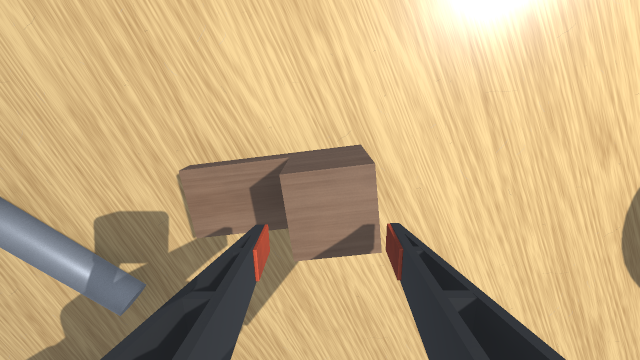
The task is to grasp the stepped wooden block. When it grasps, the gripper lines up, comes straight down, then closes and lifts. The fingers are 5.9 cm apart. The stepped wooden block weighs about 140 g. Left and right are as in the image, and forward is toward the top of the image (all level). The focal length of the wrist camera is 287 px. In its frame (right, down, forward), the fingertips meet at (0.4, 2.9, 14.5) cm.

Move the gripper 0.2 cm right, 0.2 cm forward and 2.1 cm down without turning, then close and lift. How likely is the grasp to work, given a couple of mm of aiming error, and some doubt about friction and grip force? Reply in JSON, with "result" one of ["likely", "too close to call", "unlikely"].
{"result": "likely"}
